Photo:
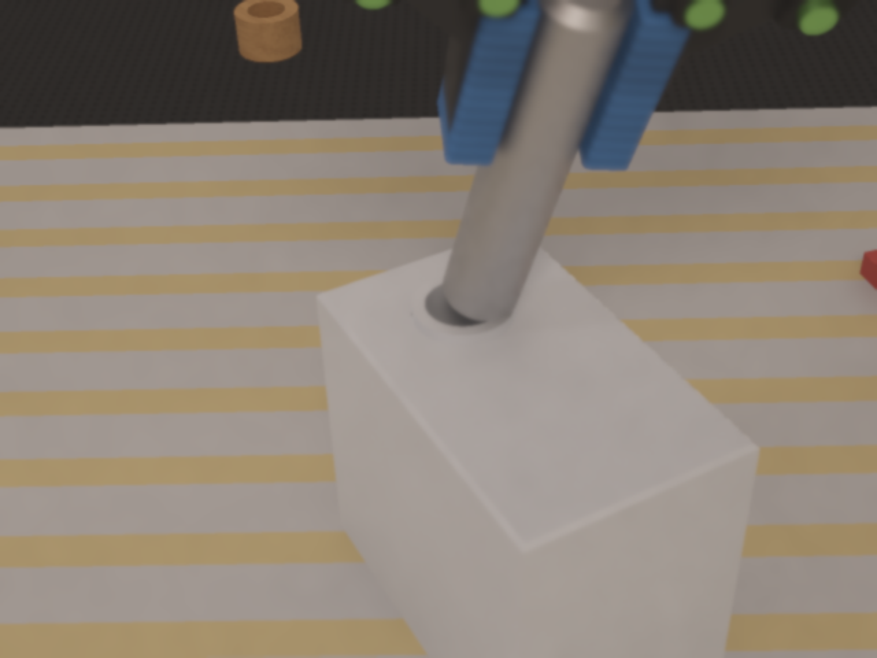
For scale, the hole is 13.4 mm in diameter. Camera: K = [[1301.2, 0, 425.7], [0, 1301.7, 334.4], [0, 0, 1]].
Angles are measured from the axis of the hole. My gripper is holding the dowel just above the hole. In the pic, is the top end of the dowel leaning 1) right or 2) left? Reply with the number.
1
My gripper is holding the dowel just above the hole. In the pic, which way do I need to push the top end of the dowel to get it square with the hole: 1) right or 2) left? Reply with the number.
2
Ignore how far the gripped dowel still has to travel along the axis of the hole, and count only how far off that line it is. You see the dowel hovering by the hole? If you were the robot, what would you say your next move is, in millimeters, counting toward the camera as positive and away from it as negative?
-1.6 mm
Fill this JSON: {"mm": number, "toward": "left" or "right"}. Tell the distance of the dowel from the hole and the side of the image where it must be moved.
{"mm": 2.7, "toward": "left"}
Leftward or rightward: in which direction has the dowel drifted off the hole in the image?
Rightward
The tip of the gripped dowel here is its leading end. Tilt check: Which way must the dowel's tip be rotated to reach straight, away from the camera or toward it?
The tip must be rotated 18° toward the camera.
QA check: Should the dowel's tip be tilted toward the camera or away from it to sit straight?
The tip should be tilted 18° toward the camera.
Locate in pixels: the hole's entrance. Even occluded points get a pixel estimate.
(463, 302)
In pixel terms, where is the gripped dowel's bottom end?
(479, 294)
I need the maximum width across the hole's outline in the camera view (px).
77 px
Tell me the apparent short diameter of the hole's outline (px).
47 px
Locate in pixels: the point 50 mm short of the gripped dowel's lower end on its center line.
(550, 90)
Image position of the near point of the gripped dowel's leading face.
(477, 317)
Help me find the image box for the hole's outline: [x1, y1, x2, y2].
[424, 279, 501, 326]
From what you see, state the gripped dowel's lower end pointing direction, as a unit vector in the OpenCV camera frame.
[-0.16, 0.53, 0.83]
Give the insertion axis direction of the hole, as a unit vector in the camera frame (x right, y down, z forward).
[0.03, 0.78, 0.62]
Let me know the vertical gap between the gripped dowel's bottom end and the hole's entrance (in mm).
3.0 mm
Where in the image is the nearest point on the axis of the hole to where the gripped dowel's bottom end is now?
(463, 288)
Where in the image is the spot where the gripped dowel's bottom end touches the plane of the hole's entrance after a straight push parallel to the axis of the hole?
(479, 308)
